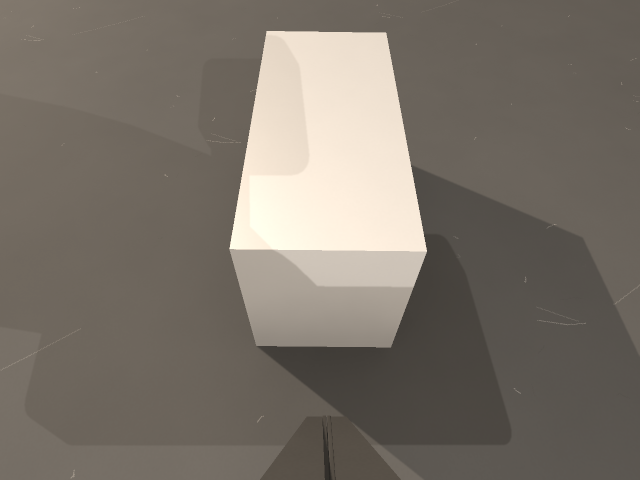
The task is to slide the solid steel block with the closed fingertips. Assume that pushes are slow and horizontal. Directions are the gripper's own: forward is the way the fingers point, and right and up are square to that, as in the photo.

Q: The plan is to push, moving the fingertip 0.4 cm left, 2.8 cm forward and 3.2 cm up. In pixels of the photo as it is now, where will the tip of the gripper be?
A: (314, 296)

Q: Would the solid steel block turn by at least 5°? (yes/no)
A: no
